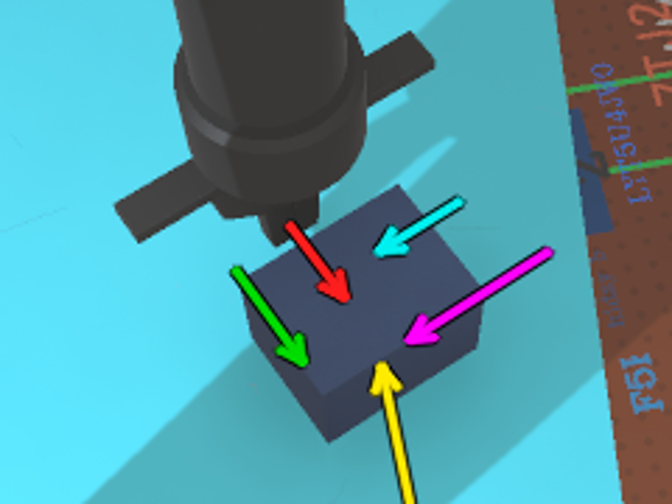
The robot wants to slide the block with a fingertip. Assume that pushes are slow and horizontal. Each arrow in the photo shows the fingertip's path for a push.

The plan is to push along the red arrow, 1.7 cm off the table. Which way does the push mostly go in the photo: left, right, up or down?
down

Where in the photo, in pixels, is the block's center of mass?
(362, 315)

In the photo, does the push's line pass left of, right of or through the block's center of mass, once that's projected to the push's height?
Through it

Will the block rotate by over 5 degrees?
No
